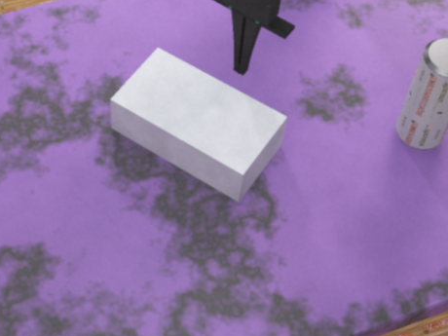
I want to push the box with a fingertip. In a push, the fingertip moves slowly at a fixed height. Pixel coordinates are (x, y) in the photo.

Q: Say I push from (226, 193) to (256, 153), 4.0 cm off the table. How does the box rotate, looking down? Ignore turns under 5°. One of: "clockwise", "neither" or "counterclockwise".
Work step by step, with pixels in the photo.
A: In the photo, it goes mostly up.
The center of mass is at (197, 122). Projected to the push's height, it's at (197, 115).
The push's line passes right of the center of mass.
Pushing up, right of the center of mass, turns it counterclockwise.
Answer: counterclockwise
